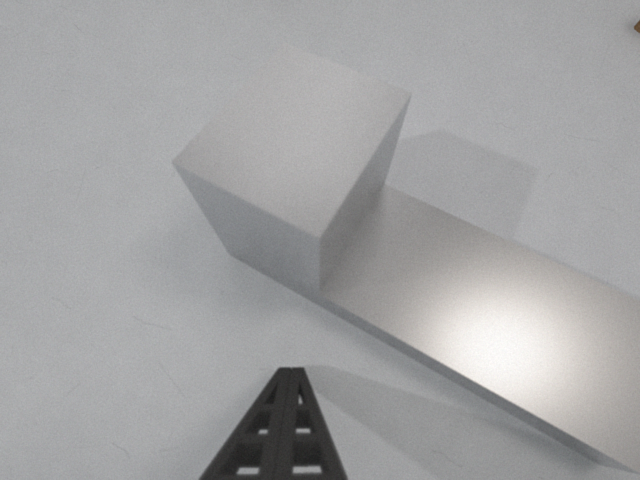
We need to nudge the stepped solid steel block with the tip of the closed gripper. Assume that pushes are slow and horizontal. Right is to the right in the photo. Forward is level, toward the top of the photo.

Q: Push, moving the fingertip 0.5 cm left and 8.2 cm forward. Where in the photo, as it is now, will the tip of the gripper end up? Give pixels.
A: [287, 183]

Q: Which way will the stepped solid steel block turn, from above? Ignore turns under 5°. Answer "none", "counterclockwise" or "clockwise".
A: clockwise
